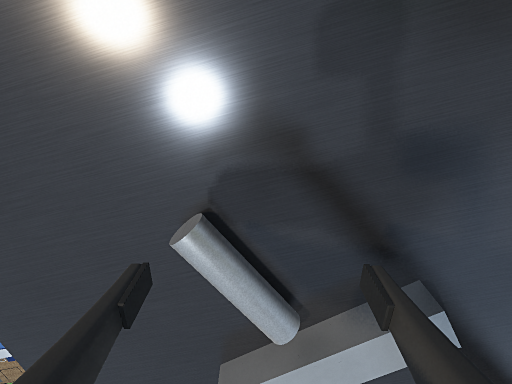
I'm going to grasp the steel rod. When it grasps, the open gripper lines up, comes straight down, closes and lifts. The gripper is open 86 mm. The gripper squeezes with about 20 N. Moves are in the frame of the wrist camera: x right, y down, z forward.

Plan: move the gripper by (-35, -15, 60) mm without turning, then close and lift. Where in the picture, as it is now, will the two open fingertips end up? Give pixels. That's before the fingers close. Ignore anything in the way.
(132, 220) and (268, 221)

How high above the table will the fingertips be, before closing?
19 mm

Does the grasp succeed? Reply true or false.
false
